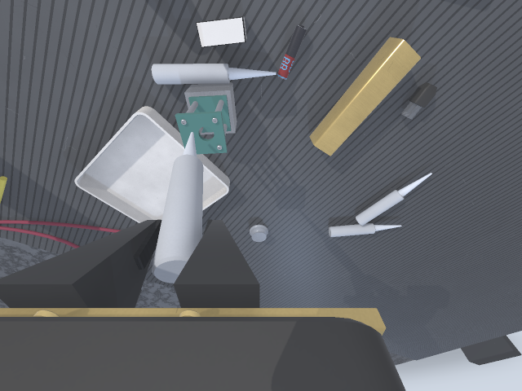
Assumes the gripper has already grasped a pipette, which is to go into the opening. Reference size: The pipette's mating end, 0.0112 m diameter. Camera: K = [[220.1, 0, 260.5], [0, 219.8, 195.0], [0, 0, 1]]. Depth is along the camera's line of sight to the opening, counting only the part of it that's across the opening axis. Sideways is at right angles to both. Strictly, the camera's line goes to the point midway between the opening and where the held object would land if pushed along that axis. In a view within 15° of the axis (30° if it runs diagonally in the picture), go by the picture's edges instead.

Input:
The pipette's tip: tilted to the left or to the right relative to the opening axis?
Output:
Left

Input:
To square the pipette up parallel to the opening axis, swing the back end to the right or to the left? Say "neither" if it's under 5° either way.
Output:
Left

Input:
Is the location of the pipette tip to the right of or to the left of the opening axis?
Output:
Left

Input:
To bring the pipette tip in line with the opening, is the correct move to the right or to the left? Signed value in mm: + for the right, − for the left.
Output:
9.8
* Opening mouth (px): (206, 133)
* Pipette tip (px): (192, 133)
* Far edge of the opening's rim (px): (203, 140)
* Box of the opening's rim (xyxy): [198, 126, 214, 141]
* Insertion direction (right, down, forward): [-0.03, -0.63, 0.78]
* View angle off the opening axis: 26°
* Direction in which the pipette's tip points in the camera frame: [-0.18, -0.64, 0.74]
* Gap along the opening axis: 8.1 mm
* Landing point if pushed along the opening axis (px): (194, 129)
